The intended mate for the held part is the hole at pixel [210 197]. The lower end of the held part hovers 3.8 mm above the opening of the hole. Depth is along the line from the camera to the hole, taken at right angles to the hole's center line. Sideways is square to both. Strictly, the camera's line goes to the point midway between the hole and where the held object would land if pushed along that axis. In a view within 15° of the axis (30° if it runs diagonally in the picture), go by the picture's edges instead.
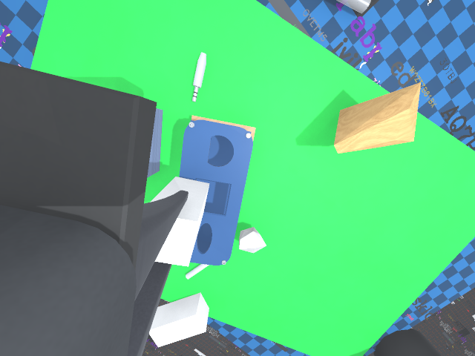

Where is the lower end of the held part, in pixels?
(190, 195)
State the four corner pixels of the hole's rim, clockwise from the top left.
(196, 179), (230, 184), (224, 215), (192, 210)
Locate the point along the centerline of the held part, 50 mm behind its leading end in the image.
(172, 227)
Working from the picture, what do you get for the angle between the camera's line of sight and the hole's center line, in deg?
23°
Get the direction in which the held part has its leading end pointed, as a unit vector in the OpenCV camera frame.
[-0.07, -0.26, 0.96]
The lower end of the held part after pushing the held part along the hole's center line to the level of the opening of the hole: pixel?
(191, 193)
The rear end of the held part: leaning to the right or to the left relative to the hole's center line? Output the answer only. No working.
Right
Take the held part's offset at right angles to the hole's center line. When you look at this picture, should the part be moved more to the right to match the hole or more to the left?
right
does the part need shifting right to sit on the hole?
yes
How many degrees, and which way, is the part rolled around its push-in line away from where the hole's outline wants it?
3° clockwise.
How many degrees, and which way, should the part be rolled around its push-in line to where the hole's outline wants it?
3° counterclockwise.
